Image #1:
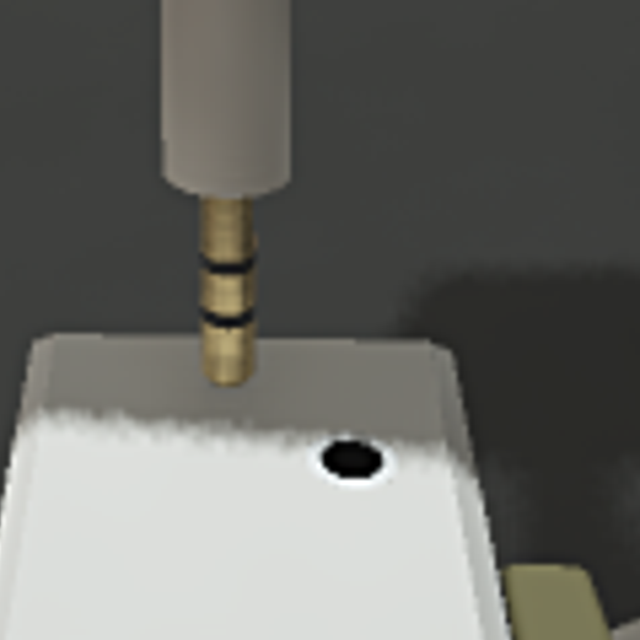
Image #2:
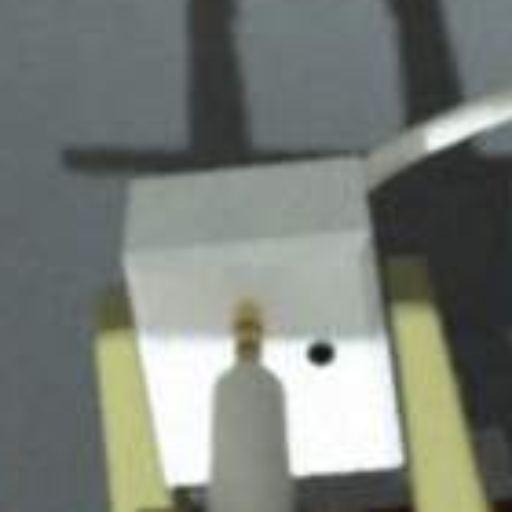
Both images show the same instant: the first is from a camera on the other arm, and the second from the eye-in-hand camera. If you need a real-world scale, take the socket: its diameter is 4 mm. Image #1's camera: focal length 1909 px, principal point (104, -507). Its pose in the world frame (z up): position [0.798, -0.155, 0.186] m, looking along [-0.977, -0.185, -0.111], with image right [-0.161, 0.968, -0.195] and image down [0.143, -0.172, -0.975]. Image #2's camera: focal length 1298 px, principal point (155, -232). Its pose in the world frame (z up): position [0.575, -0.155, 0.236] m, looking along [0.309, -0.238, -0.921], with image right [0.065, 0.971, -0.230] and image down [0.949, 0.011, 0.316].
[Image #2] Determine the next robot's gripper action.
Swing the grasped plug's rear end 3 degrees away from the camera, pivoting on its tip. Move the grasped plug 8 mm right and 7 mm away from the camera. Then slide it straight in.
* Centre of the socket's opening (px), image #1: (352, 460)
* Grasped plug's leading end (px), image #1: (227, 377)
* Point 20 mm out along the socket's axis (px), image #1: (351, 150)
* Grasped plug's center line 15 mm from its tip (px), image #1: (226, 155)
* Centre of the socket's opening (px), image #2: (320, 354)
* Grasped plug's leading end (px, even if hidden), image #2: (247, 310)
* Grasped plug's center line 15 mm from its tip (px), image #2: (248, 402)
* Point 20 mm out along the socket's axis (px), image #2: (333, 495)
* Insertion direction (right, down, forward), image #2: [0.06, -0.29, 0.96]
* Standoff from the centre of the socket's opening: 1 mm
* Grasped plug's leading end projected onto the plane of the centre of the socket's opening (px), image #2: (247, 307)
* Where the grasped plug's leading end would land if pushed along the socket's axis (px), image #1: (227, 385)
